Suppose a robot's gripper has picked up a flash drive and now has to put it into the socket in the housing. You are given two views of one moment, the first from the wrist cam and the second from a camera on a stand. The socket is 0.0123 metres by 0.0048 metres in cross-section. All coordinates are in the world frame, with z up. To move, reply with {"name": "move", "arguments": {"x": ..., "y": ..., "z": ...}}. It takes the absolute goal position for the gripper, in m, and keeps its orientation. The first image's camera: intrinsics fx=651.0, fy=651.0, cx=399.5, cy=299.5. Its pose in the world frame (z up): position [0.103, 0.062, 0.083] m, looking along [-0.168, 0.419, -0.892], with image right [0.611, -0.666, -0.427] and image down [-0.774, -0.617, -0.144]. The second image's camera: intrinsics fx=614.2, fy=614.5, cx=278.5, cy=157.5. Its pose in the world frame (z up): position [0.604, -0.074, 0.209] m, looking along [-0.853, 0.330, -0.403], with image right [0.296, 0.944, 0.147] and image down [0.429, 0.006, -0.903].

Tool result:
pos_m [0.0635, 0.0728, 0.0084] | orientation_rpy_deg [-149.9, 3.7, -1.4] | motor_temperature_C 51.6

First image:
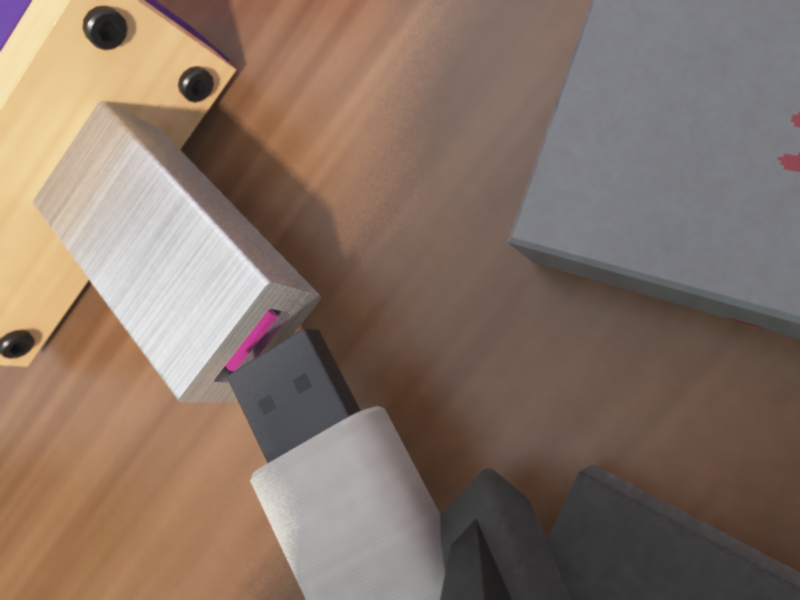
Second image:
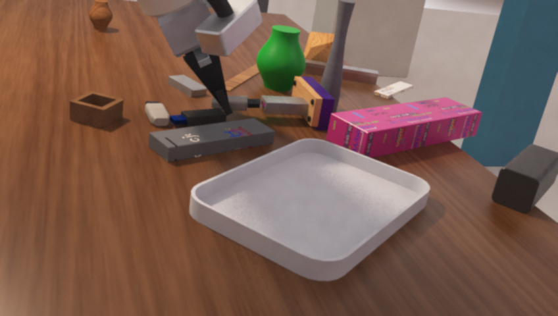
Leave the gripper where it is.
{"name": "move", "arguments": {"x": 0.0635, "y": 0.0728, "z": 0.0084}}
